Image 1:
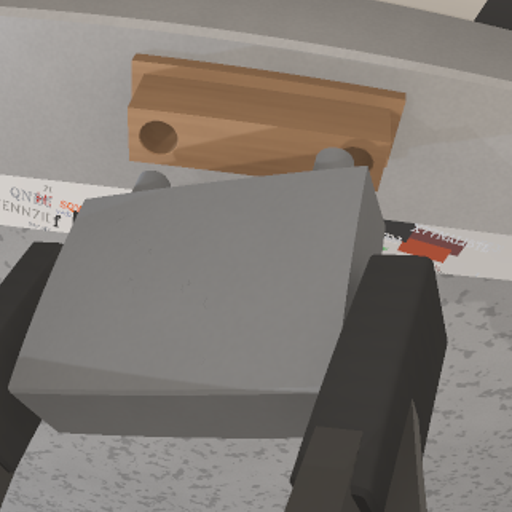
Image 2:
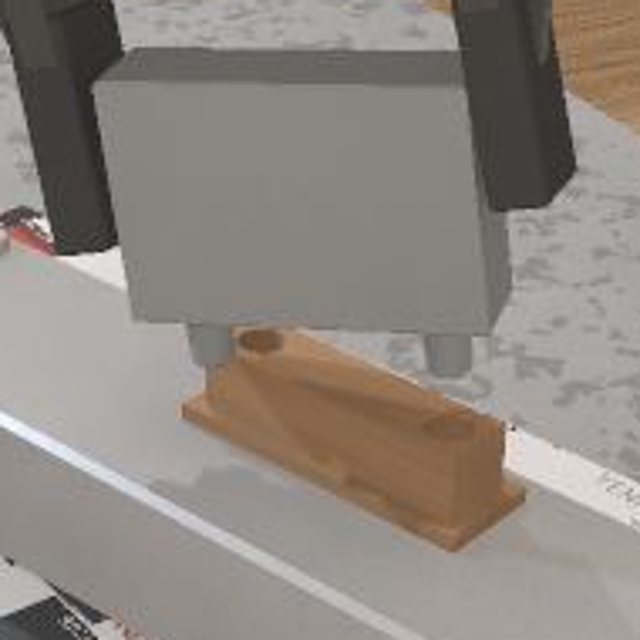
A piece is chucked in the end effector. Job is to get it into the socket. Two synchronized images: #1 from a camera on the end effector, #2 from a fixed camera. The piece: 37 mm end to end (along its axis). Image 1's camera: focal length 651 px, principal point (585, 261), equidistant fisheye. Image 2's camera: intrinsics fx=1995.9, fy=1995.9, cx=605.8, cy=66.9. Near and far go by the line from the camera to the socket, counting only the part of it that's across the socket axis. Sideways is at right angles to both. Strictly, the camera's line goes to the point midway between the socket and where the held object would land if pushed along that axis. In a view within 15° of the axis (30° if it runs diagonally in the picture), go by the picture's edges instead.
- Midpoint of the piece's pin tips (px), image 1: (240, 169)
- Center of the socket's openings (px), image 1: (255, 150)
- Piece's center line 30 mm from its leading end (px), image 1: (182, 360)
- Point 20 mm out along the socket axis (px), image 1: (236, 257)
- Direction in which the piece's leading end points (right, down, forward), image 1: [-0.11, -0.77, 0.62]
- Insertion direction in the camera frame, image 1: [-0.24, -0.74, 0.63]
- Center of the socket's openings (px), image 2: (352, 381)
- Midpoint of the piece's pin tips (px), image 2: (331, 364)
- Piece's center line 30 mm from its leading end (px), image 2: (299, 125)
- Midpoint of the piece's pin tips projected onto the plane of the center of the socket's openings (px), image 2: (330, 382)
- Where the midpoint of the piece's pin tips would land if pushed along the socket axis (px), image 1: (242, 159)
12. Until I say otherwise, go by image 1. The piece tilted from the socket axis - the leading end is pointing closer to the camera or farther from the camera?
Closer
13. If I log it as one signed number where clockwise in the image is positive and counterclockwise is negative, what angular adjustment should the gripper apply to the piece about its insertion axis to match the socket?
24°
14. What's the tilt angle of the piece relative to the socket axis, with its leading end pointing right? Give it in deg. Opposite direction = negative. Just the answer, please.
6
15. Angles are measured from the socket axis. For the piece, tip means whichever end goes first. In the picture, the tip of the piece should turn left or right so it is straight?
left
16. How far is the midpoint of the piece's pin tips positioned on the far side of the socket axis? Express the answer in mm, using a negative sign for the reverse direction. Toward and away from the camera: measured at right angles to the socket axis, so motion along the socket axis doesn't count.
1.9
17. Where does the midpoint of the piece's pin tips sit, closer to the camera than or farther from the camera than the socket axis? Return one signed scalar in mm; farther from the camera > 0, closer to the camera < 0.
1.9
